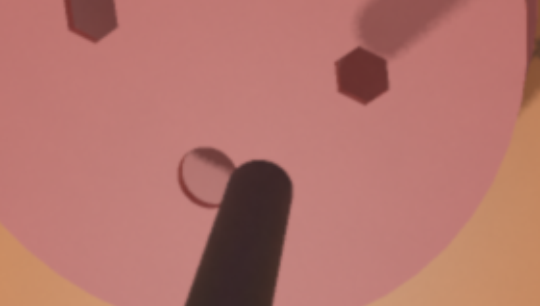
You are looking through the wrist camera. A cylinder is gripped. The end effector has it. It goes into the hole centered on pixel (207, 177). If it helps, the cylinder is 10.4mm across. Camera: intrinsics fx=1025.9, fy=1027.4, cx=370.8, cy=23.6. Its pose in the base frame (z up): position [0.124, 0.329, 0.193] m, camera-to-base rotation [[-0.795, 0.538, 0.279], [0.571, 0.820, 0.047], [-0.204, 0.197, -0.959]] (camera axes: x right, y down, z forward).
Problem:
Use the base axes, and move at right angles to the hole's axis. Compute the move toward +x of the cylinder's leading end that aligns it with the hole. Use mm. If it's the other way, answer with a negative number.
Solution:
25
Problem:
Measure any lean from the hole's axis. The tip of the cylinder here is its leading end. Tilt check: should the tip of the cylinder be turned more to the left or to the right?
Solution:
right
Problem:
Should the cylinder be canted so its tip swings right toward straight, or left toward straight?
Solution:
Right
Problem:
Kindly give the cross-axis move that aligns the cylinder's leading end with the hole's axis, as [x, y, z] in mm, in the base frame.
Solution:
[25.3, -2.8, 0.0]
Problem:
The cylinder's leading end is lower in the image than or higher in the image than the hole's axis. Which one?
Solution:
Higher
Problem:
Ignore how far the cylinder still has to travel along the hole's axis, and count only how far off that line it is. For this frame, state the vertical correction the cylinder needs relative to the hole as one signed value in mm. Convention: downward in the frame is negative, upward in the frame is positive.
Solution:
-12 mm
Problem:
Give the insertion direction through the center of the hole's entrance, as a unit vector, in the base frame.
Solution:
[0.00, 0.00, -1.00]
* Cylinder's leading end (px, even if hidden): (260, 187)
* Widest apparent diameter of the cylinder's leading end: 49 px
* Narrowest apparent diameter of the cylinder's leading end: 45 px
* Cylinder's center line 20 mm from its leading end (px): (245, 244)
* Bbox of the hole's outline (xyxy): [177, 146, 238, 208]
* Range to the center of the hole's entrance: 20.6 cm
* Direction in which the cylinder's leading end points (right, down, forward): [0.00, -0.24, 0.97]
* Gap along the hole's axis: 34 mm
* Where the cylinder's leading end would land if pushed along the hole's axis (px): (316, 123)
